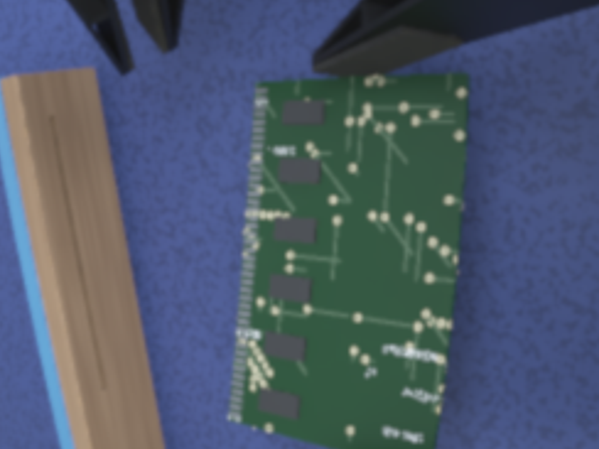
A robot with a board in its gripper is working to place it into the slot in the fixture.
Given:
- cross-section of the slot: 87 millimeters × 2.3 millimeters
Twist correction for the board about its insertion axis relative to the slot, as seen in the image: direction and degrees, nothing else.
counterclockwise 15°
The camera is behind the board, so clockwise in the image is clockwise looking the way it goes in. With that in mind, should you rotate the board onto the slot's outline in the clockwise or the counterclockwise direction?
Rotate it in the counterclockwise direction.
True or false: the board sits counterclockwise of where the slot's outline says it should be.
False.
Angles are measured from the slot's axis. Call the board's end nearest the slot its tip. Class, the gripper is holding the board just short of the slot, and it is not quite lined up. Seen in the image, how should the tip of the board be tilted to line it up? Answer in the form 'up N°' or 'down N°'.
down 6°
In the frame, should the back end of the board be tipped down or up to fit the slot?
up
